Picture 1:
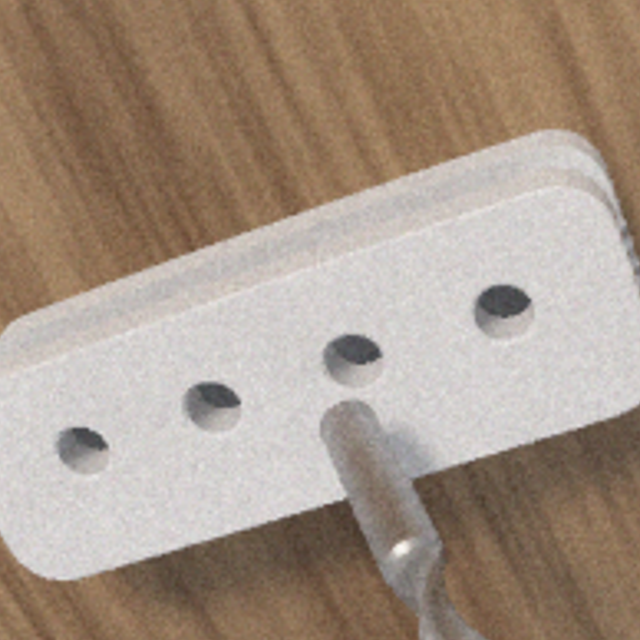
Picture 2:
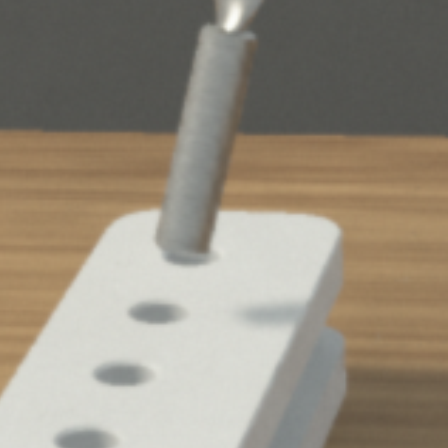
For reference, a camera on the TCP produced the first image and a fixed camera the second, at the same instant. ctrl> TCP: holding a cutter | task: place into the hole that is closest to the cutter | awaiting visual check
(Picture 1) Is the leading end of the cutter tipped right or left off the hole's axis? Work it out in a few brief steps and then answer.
Leading end at [346, 422]
30 mm back along its center line: [420, 575]
If it were straight, that would be at [315, 566]
The difference has a component of 105.9 px right
At about 9.79 px/mm, that's 105.9 / 9.79 = 10.8 mm
Its back end leans asin(10.8 / 30) = 21° that way, so its leading end points left
=> left
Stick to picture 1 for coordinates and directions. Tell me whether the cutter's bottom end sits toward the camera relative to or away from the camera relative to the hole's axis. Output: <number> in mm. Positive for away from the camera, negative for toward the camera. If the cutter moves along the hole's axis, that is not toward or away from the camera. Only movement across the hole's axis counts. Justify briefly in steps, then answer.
Picture 1: leading end at [346, 422], hole at [354, 363]
Picture 2: leading end at [180, 252], hole at [160, 311]
Let g be the gap along the axis, d the offset away from picture 1's camera, and s the offset to the right in picture 1
s ≈ 0.7 mm
In picture 1 it looks 7.0 mm out along the axis: 0.46 g + 0.89 d = 7.0
In picture 2 it looks 7.3 mm out along the axis: 0.92 g - 0.28 d + 0.26 s = 7.3
Solving: g = 8.8 mm, d = 3.3 mm
=> 3.3
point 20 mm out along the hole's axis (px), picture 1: [335, 444]
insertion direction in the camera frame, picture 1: [0.00, -0.45, 0.89]
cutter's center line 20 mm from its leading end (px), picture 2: [215, 98]
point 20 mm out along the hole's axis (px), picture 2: [154, 164]
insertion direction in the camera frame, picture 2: [0.08, 0.92, 0.39]
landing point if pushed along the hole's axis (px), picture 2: [183, 316]
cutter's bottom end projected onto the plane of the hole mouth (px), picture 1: [353, 388]
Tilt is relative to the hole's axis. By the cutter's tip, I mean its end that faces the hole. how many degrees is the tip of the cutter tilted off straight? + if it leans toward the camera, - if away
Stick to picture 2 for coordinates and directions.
+15°
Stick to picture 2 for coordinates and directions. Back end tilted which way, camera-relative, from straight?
Away from the camera.
